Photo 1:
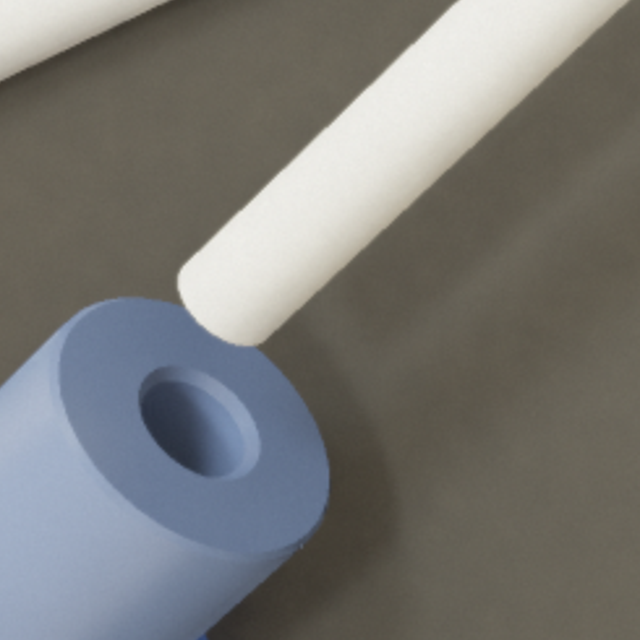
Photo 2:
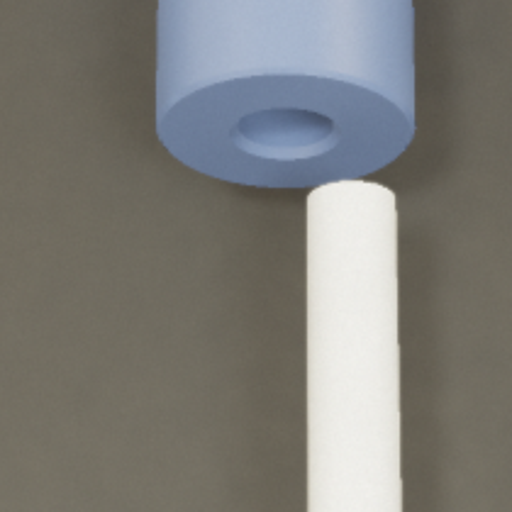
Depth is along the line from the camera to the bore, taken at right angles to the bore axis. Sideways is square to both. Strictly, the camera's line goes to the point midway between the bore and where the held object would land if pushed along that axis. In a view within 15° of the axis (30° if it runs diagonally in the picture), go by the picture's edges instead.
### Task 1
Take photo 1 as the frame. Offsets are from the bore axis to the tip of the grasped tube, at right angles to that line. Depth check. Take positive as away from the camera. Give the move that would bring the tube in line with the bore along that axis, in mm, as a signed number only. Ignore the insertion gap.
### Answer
-2.7

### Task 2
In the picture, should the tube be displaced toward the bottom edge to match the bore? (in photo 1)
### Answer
Yes
